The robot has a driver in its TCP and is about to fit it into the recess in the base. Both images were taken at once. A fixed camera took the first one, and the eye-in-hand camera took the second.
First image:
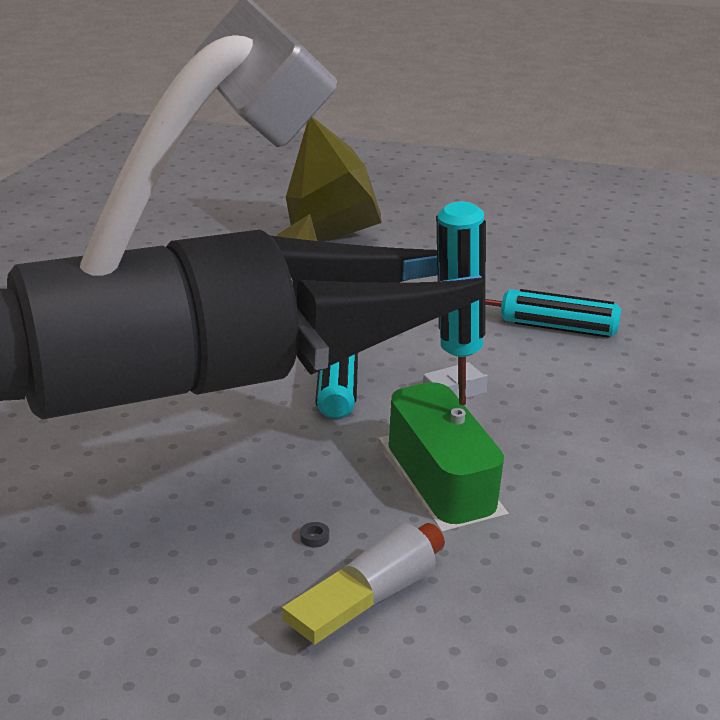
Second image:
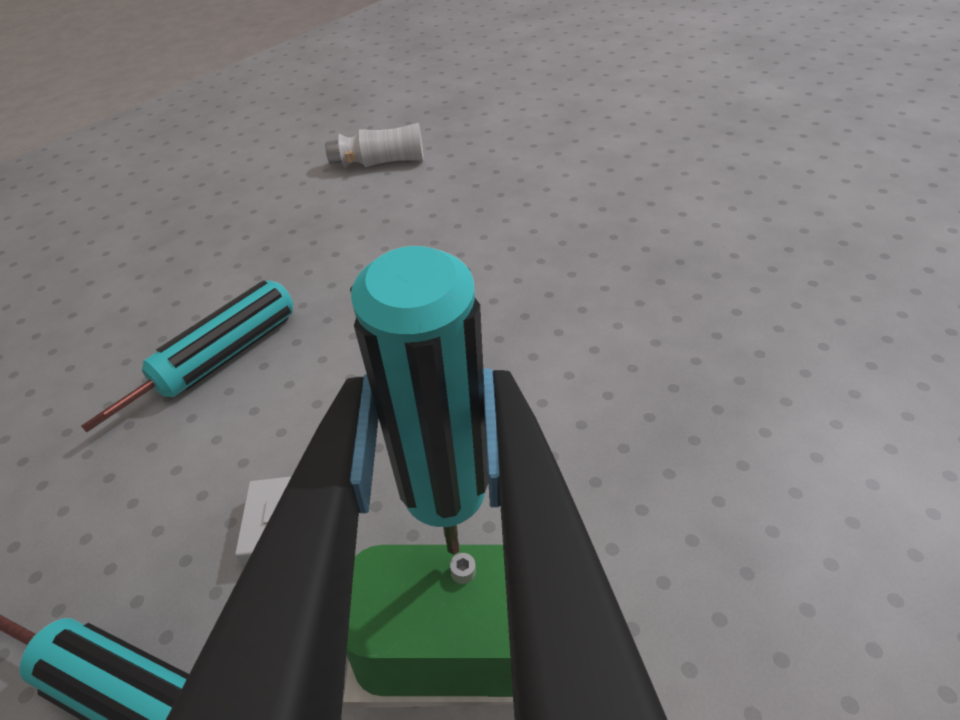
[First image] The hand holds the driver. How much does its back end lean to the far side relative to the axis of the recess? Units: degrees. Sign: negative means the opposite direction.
-0.8
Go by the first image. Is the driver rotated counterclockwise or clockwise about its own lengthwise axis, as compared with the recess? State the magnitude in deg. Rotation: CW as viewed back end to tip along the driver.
Counterclockwise, 3.6°
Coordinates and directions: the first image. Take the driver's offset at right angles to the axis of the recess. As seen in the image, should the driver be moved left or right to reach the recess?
Left
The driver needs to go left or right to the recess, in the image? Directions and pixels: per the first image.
Left
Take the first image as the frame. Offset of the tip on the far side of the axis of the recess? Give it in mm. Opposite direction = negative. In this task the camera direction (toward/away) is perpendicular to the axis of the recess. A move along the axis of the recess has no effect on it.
+4.2
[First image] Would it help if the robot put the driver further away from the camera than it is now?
No
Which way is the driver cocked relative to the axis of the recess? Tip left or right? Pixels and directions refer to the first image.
Right
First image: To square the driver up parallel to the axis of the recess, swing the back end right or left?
Right
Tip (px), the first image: (462,403)
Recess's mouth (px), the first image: (458,412)
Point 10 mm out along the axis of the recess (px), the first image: (459,396)
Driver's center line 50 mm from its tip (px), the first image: (461,321)
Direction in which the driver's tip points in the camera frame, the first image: [0.06, 0.83, 0.56]
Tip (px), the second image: (453,548)
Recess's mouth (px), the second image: (462,564)
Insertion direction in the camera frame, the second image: [0.01, 0.70, 0.71]
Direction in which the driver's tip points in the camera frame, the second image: [0.05, 0.64, 0.77]
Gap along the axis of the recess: 2.8 mm
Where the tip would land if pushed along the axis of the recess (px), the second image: (453,553)
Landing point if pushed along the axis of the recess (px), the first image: (461,407)
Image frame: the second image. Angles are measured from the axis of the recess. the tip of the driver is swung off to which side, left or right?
right
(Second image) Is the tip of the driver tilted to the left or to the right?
The tip is tilted to the right.
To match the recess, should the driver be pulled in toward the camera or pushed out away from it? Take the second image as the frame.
Pulled in
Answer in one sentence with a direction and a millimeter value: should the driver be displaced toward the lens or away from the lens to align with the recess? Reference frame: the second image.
It should be displaced 3.7 mm toward the lens.
